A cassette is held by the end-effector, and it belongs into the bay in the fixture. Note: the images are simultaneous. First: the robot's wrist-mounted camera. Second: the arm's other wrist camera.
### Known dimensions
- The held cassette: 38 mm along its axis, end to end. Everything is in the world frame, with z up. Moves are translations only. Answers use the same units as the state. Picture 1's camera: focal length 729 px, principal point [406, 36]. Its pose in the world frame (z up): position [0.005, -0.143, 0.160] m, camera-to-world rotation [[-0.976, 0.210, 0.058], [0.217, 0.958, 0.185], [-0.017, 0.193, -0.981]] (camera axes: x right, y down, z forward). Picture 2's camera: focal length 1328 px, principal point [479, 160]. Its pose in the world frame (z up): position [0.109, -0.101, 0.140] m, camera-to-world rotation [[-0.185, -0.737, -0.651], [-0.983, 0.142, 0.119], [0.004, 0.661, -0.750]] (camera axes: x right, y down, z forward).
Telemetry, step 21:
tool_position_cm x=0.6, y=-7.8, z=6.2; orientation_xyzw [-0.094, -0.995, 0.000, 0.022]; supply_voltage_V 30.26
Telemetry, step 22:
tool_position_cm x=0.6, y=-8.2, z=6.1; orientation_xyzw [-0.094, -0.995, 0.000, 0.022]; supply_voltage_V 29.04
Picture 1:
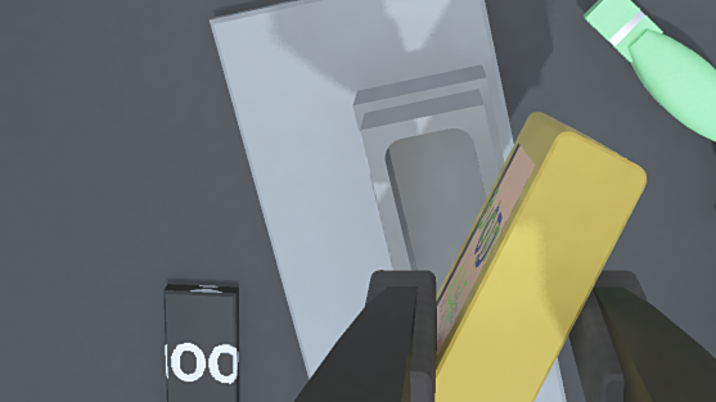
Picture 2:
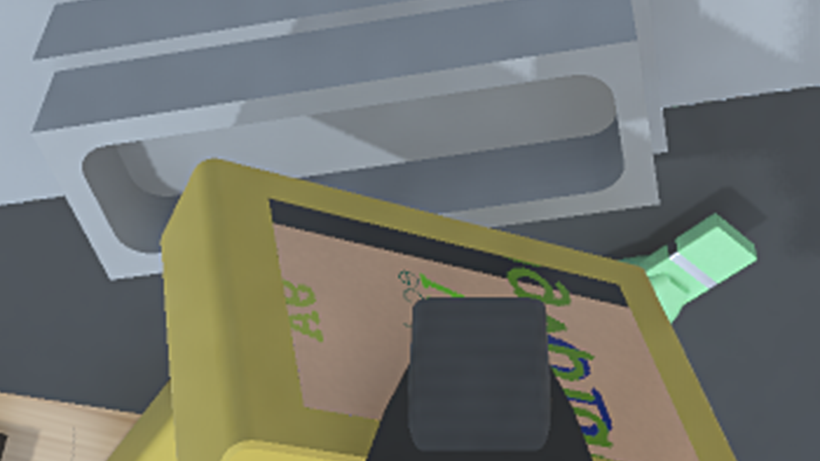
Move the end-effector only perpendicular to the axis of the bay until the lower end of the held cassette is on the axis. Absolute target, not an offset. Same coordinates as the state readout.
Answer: x=1.4, y=-7.6, z=6.1
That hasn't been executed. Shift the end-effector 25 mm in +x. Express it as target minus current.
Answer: x=2.5, y=0.0, z=0.0
